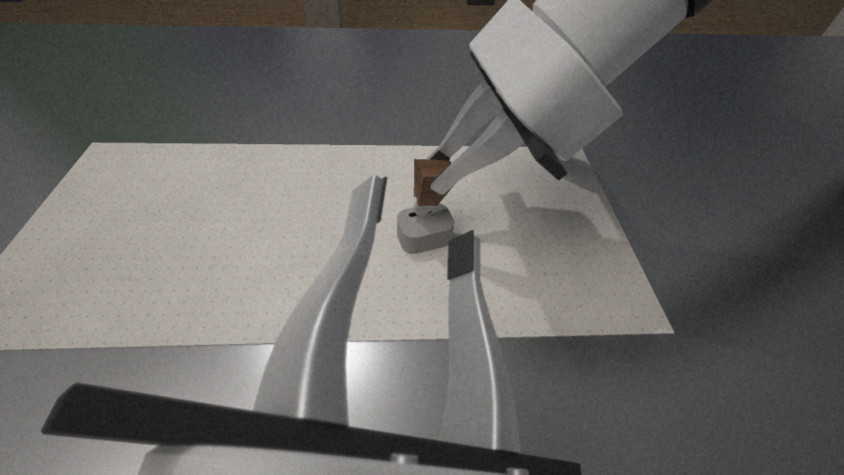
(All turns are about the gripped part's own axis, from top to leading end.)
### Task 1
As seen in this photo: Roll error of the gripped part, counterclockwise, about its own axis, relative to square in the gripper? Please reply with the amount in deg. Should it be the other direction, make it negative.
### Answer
9.6
